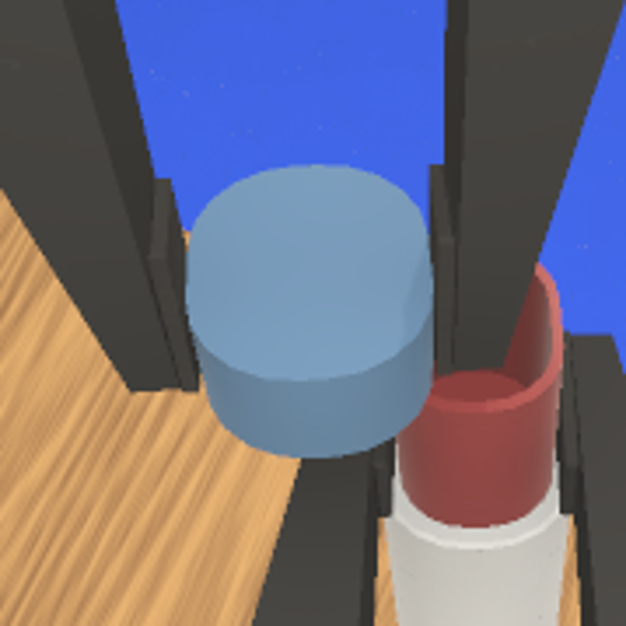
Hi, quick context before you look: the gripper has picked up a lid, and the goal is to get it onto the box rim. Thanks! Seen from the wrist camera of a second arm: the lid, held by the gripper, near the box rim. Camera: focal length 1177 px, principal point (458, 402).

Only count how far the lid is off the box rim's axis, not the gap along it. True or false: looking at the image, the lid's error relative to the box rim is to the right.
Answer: False
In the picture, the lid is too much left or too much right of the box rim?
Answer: Too much left
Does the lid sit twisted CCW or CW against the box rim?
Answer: It sits twisted 4.8° CCW.
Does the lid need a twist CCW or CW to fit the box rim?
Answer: It needs a 4.8° twist CW.
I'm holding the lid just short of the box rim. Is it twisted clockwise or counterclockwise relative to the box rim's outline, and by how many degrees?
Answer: Counterclockwise, 4.8 degrees.
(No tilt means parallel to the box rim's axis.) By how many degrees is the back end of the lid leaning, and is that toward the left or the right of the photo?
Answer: 2.2°, toward the right.
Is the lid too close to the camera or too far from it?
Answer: Too close
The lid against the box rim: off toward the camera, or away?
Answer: toward the camera
